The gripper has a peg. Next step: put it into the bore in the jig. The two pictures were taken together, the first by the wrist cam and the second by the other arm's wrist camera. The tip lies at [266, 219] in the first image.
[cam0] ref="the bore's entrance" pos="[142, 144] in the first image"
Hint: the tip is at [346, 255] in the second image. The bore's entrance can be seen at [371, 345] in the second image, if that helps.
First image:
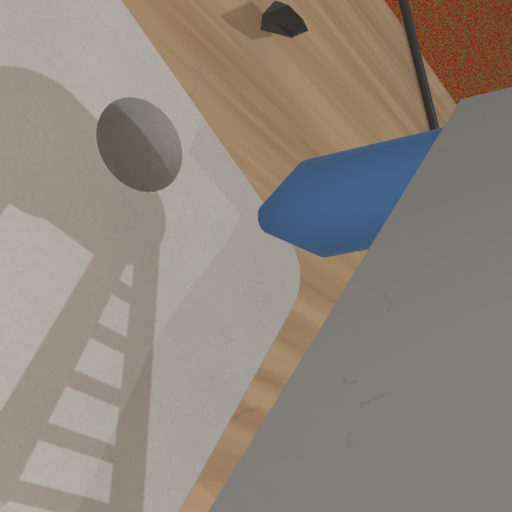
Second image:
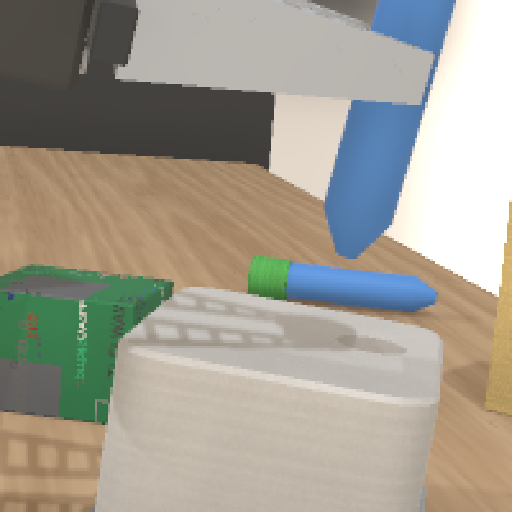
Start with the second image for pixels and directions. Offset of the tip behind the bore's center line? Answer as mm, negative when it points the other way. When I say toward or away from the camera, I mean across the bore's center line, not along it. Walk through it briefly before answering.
The second image: tip at [346, 255], bore at [371, 345]
The first image: tip at [266, 219], bore at [142, 144]
Let g be the gap along the axis, d the offset away from the second image's camera, and s the offset to the right in the second image
s ≈ -8.7 mm
In the second image it looks 17.5 mm out along the axis: 0.98 g + 0.2 d = 17.5
In the first image it looks 15.8 mm across the axis (down is positive): -0.93 d - 0.37 s = 15.8
Solving: g = 20.6 mm, d = -13.5 mm
=> -13.5

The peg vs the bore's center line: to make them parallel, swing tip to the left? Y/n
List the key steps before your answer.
Tip at [346, 255]
50 mm back along its center line: [412, 18]
If it were straight, that would be at [388, 12]
The difference has a component of 24.4 px to the right
At about 5.0 px/mm, that's 24.4 / 5.0 = 4.9 mm
Its rear end leans asin(4.9 / 50) = 6° that way, so its tip points to the left
=> no

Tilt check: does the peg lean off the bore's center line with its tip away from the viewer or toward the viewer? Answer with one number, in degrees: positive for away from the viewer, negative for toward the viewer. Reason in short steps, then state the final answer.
If it were straight, the peg would be seen about 82° from end-on
It's seen about 78° from end-on
Its rear end leans 82 - 78 = 4° toward the viewer, so its tip points away from the viewer
=> 4
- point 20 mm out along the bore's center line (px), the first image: [238, 116]
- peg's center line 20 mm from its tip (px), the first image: [387, 193]
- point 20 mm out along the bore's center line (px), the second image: [387, 256]
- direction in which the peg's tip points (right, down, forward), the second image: [-0.26, 0.92, 0.29]
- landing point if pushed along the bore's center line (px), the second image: [329, 350]
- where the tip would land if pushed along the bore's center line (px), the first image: [166, 240]

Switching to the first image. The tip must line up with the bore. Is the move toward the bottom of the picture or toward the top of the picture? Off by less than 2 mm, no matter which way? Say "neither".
up
